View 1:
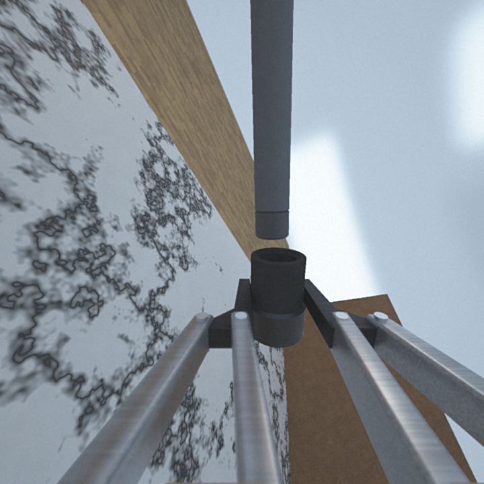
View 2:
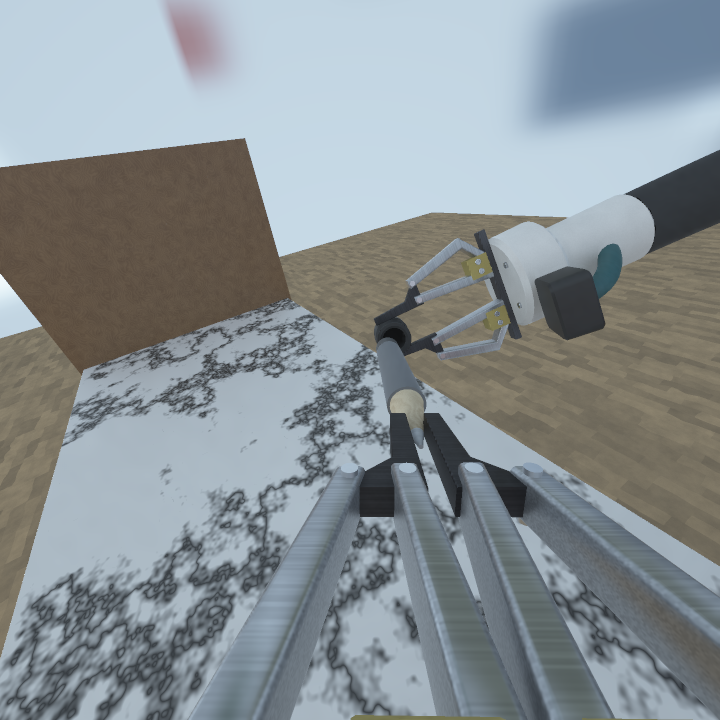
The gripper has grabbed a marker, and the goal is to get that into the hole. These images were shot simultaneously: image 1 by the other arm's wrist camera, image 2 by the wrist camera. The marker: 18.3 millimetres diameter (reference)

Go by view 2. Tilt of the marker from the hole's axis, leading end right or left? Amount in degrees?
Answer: Left, 0.7°
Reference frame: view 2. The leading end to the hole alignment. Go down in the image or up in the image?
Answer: Up
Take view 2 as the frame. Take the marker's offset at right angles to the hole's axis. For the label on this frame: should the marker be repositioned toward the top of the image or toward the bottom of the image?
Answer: Top
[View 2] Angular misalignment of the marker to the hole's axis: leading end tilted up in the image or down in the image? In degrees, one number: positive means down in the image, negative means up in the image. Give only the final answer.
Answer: -2.0
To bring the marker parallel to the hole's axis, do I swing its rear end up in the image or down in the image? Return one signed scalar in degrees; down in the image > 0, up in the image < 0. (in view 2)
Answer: -2.0
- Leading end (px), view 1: (272,236)
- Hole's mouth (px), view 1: (278,254)
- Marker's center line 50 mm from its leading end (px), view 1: (271,136)
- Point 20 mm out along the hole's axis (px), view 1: (280,216)
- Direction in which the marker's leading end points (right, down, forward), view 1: [0.04, 0.97, 0.25]
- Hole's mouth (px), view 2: (394,339)
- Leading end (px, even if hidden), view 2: (387,348)
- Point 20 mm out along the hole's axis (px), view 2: (396,344)
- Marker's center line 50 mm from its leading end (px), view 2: (393,366)
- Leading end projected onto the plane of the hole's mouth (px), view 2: (386,346)
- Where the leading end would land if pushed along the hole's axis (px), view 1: (271,250)
